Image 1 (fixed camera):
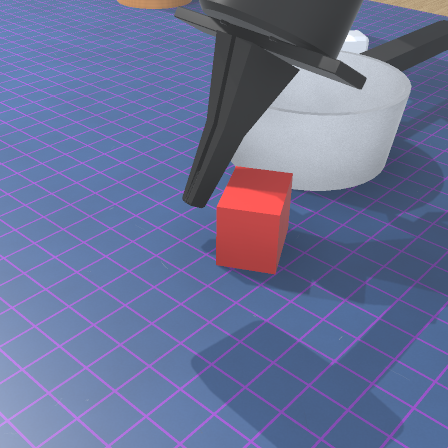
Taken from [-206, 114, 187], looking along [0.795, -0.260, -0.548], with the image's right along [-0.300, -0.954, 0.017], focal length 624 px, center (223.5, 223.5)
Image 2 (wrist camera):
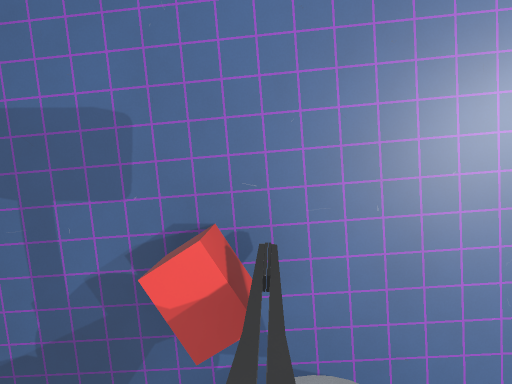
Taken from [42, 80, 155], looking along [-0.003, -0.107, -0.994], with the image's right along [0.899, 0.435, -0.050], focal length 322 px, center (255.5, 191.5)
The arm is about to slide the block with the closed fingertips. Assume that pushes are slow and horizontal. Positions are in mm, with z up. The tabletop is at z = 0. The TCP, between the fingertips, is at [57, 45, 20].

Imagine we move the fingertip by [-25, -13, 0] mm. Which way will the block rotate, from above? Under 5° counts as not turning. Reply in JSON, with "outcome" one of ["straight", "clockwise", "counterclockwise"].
{"outcome": "counterclockwise"}

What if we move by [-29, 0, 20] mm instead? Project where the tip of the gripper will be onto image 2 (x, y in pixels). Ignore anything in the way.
[196, 231]

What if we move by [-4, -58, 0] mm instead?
[202, 360]

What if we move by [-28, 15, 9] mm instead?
[220, 193]

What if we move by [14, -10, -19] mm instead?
[285, 270]

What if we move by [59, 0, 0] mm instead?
[392, 311]
